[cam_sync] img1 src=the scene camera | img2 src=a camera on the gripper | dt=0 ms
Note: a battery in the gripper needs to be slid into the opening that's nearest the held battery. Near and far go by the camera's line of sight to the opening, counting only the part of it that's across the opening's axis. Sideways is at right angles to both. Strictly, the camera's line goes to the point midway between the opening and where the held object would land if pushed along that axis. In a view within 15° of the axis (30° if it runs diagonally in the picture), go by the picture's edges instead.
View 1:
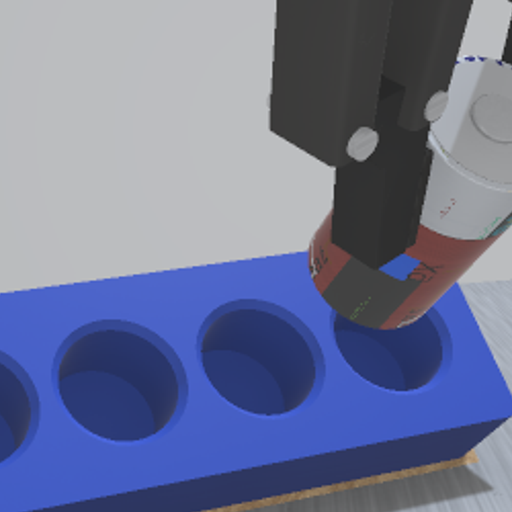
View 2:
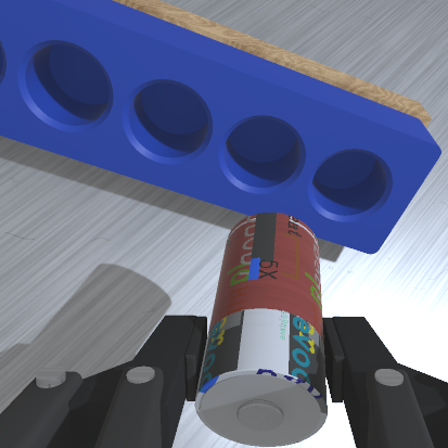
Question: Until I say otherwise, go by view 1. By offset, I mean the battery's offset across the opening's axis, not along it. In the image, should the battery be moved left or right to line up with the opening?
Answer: Left
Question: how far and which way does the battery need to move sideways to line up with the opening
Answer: 7.2 mm left
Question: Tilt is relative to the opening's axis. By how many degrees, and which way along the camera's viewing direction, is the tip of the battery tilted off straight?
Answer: 4° away from the camera
